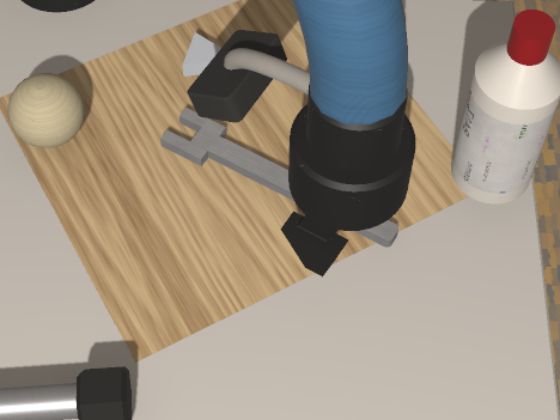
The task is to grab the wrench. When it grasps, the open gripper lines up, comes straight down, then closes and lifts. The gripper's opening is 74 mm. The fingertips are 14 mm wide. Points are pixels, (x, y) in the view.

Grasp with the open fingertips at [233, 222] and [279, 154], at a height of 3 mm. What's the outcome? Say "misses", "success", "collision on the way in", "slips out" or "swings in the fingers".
success
